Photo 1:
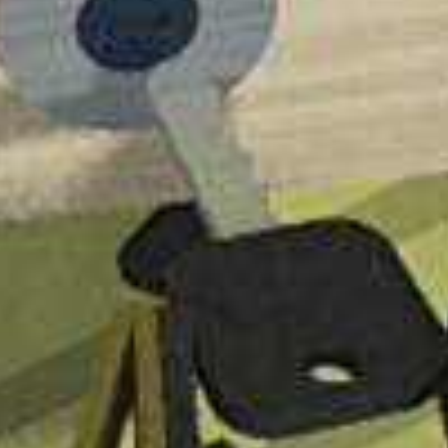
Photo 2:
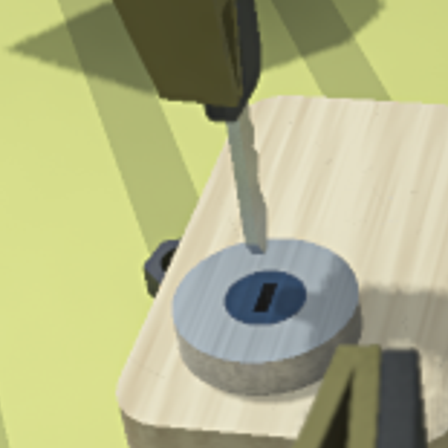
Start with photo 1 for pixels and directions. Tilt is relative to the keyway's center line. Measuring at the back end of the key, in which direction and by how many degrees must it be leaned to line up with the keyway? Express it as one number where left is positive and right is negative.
+8°
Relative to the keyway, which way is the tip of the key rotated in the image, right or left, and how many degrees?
Left, 8 degrees
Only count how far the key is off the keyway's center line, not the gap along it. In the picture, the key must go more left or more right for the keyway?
More left
